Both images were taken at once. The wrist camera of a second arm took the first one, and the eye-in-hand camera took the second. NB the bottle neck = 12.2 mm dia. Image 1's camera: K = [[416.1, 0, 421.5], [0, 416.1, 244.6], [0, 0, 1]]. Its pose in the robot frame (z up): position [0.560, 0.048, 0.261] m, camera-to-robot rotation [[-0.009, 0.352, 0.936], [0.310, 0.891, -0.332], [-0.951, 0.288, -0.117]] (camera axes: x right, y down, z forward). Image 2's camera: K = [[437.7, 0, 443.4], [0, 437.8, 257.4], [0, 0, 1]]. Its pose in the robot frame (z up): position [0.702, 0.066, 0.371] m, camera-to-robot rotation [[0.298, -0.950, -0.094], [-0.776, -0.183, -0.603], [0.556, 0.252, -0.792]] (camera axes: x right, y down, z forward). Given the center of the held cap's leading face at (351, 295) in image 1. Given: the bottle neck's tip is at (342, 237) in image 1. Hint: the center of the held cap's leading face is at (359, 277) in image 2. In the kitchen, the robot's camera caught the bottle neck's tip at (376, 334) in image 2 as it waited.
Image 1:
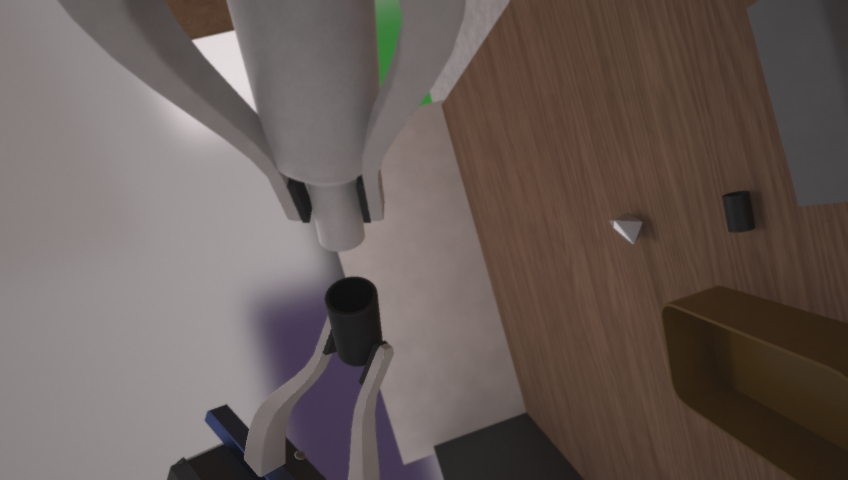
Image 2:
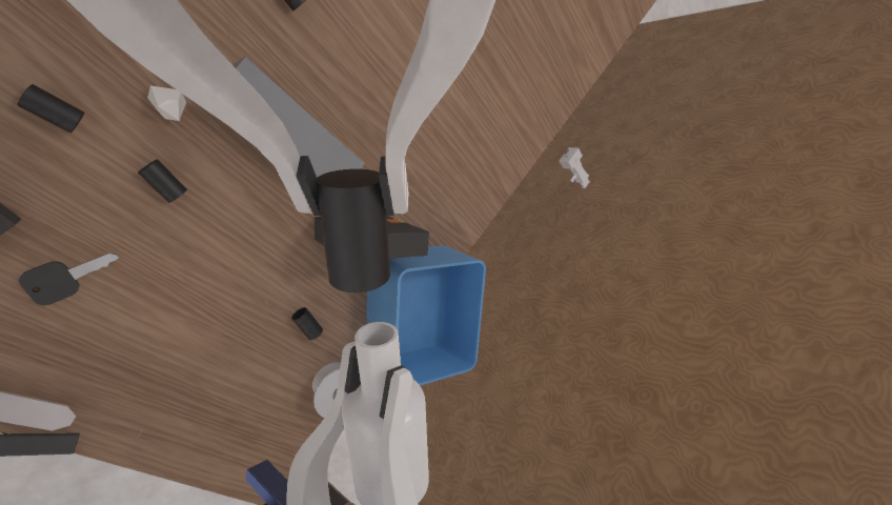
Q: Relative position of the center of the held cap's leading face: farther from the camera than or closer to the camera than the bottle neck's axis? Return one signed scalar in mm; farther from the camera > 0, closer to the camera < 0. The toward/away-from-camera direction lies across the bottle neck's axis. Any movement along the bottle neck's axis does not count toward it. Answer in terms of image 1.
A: -3.0

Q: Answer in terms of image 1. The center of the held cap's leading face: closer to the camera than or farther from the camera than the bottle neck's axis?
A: closer

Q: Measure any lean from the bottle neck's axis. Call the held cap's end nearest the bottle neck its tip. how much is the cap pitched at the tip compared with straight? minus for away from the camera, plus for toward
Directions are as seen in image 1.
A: +2°

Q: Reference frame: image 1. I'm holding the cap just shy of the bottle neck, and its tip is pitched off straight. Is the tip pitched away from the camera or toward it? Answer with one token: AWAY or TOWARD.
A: TOWARD
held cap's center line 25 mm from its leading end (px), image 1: (359, 343)
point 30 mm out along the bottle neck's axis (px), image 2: (366, 238)
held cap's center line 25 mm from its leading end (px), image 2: (351, 183)
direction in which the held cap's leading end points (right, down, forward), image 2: [-0.01, 0.89, 0.45]
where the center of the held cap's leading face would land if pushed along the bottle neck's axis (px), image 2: (367, 338)
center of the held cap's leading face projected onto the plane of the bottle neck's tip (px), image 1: (342, 244)

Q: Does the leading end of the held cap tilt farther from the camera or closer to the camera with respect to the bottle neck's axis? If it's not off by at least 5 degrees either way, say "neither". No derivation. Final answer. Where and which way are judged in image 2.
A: neither

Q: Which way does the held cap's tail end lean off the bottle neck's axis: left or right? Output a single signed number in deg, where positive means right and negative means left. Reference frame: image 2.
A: 1
